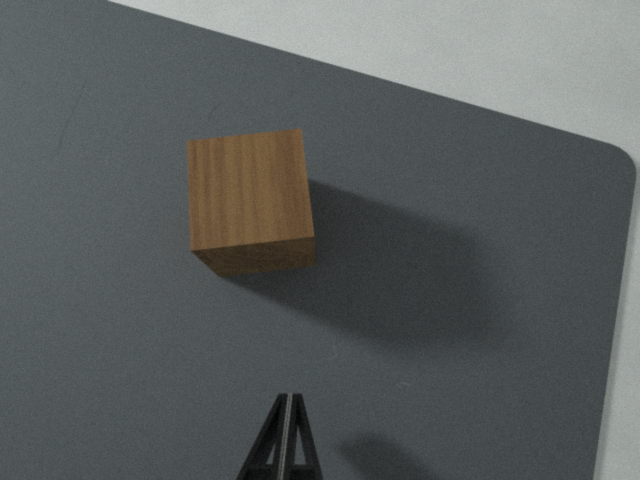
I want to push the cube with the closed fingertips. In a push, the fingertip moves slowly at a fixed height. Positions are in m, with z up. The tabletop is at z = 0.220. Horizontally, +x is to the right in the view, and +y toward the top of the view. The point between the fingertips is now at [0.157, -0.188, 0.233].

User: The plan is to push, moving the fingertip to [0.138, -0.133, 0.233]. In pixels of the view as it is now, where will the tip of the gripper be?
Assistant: [242, 244]

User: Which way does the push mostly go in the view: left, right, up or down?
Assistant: up

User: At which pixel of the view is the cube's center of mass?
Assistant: [256, 208]

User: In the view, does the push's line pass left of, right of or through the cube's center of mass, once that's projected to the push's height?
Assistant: Left of it

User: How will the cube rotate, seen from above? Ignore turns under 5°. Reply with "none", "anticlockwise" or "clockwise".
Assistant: clockwise
